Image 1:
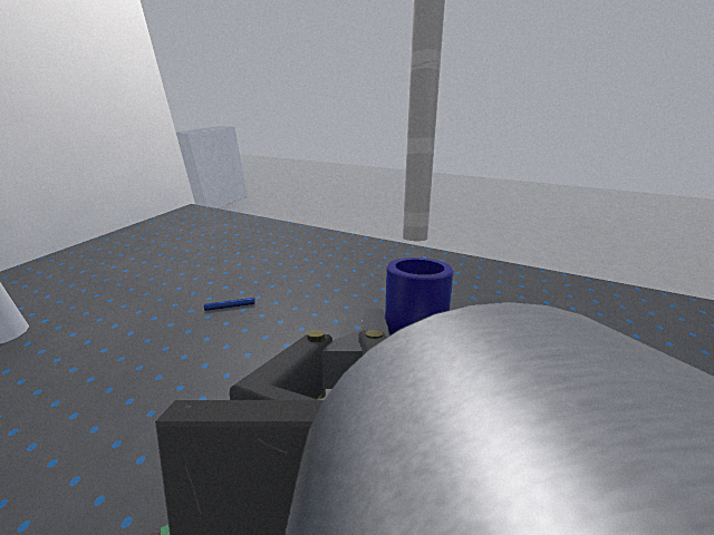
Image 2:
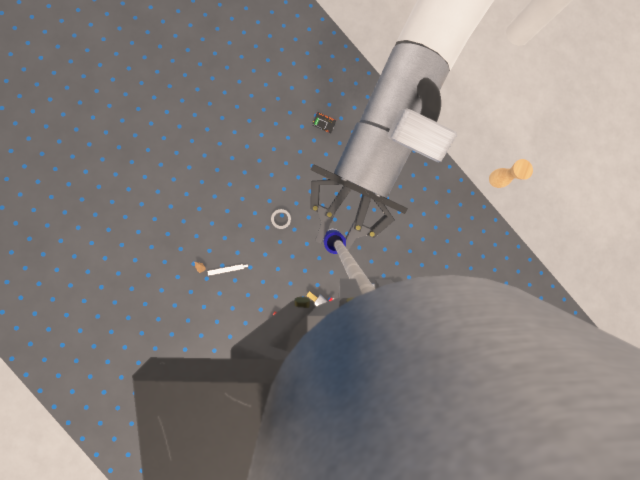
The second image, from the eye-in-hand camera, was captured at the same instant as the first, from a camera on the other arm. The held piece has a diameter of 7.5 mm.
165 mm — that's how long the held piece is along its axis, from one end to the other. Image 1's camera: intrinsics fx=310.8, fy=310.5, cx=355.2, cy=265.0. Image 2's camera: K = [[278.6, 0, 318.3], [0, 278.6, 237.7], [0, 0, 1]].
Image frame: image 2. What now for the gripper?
It's lined up and straight, so guide it straight in.
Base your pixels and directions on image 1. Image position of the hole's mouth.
(419, 266)
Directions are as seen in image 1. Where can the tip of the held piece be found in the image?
(414, 238)
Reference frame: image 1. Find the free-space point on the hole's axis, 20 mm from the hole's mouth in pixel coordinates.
(424, 201)
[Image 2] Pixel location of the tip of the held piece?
(338, 244)
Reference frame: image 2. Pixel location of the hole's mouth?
(335, 243)
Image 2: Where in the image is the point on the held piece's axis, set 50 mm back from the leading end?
(343, 253)
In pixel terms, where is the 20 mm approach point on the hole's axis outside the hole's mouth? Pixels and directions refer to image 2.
(336, 246)
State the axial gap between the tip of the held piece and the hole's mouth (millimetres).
9.3 mm
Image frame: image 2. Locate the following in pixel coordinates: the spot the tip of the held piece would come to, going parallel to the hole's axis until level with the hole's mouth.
(337, 243)
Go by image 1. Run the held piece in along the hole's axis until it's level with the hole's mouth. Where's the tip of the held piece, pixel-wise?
(413, 267)
